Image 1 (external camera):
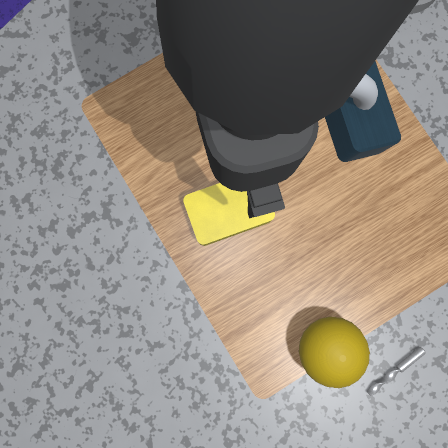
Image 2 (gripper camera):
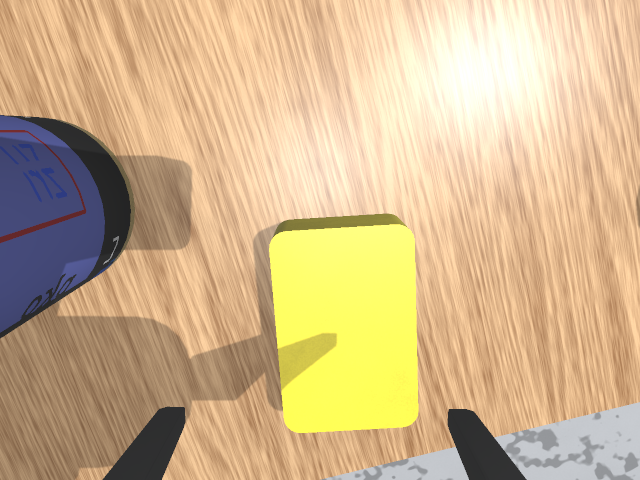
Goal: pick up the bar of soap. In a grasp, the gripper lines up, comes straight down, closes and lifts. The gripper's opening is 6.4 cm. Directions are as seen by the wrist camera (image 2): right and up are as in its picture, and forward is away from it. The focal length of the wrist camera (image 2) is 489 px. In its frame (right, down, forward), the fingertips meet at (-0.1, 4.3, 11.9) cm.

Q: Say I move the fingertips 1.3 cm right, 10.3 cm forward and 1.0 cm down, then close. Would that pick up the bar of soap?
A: Yes

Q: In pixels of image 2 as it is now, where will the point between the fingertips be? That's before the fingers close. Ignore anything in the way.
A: (347, 355)

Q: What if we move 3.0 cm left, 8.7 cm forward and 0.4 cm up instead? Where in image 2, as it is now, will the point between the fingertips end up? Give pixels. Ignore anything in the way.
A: (246, 331)
